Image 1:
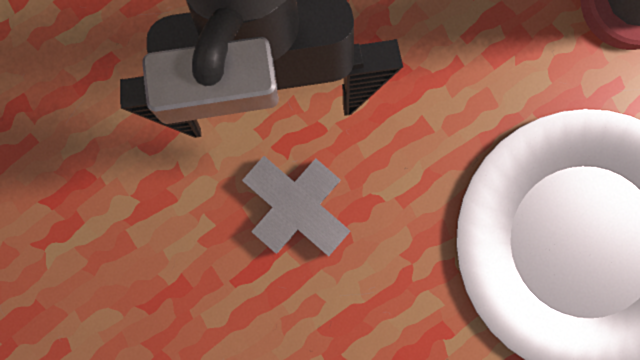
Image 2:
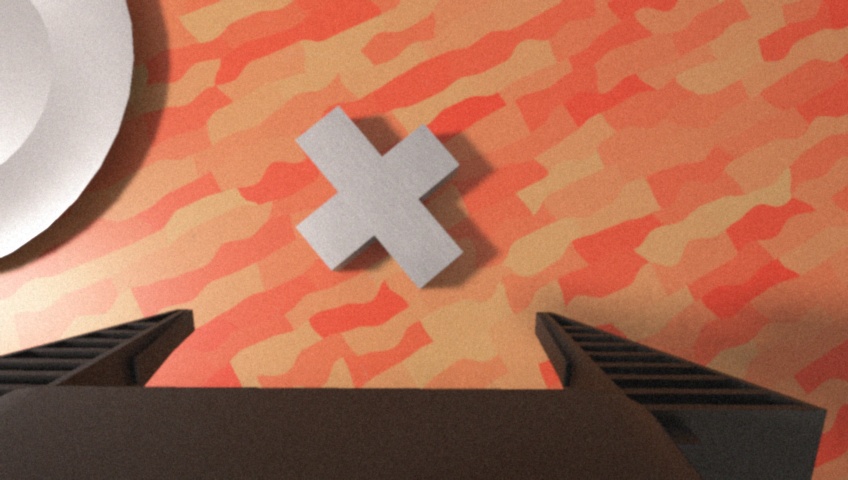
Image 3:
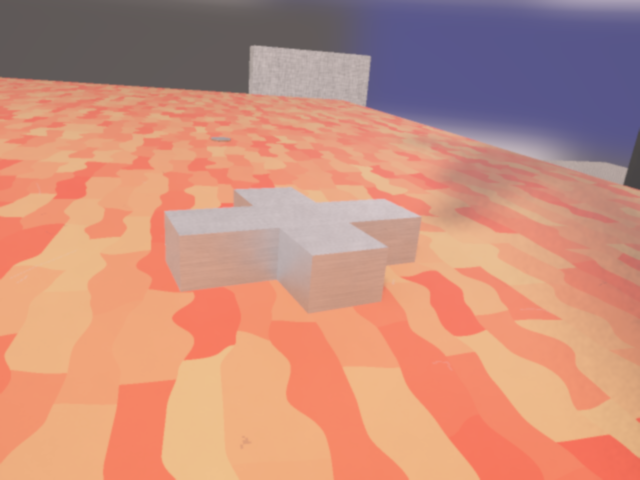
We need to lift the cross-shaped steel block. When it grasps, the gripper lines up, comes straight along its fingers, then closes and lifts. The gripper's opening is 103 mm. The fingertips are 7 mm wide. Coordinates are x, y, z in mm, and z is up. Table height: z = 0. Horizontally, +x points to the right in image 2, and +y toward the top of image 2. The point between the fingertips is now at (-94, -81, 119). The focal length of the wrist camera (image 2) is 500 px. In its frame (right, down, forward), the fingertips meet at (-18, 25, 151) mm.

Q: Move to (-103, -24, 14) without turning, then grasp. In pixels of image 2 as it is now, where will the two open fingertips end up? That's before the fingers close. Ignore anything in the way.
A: (271, 199) and (467, 201)

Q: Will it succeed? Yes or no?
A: Yes
